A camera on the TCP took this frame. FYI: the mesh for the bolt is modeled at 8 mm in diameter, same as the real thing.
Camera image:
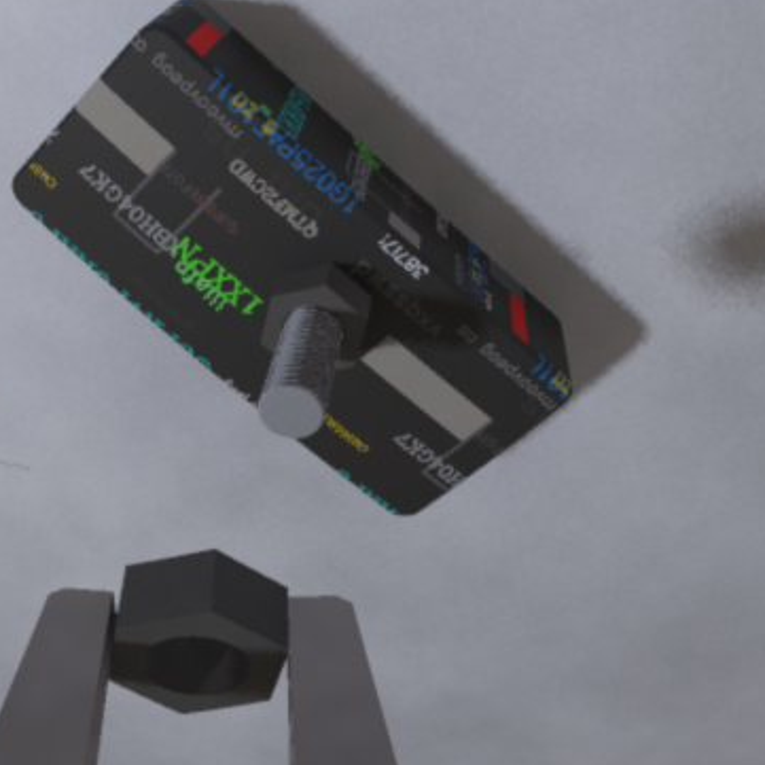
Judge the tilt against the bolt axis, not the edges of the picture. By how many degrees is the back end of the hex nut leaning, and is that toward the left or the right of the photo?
11°, toward the right.
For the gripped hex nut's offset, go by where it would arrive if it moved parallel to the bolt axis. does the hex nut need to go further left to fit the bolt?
no
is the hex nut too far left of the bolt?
yes
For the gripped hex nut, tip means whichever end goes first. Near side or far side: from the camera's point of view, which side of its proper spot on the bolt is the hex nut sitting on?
Near side
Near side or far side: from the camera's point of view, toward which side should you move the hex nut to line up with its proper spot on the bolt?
Far side
